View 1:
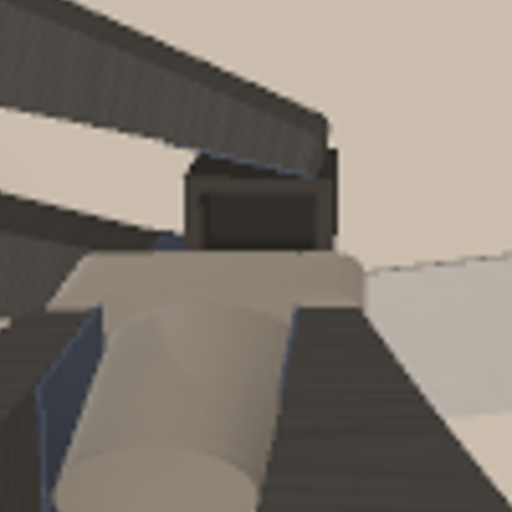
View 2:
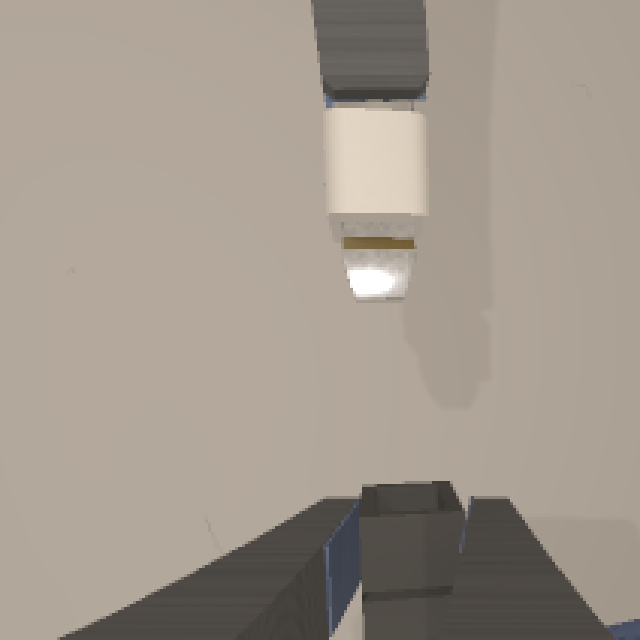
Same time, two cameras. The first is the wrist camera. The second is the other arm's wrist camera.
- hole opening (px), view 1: (258, 227)
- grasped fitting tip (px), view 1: (232, 276)
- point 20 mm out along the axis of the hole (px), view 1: (246, 266)
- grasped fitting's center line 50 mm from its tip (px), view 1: (174, 445)
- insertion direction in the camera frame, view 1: [0.00, -0.27, 0.96]
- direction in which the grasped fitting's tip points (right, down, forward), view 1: [0.00, -0.27, 0.96]
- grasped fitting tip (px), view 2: (379, 300)
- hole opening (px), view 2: (409, 496)
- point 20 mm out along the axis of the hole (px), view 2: (405, 390)
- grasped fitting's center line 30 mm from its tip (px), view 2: (373, 126)
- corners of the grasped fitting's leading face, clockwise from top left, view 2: (355, 298), (404, 298), (400, 301), (356, 301)
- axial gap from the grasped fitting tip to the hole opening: 36 mm
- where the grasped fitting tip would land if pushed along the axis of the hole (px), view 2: (386, 498)
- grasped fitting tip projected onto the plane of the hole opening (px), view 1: (257, 203)
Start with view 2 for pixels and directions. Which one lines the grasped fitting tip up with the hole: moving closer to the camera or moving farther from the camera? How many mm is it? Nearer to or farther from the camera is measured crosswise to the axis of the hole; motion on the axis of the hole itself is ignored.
0 mm
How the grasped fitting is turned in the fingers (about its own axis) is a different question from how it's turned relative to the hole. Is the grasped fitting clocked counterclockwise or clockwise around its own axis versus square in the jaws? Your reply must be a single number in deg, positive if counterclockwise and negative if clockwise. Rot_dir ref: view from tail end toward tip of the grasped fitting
0.0
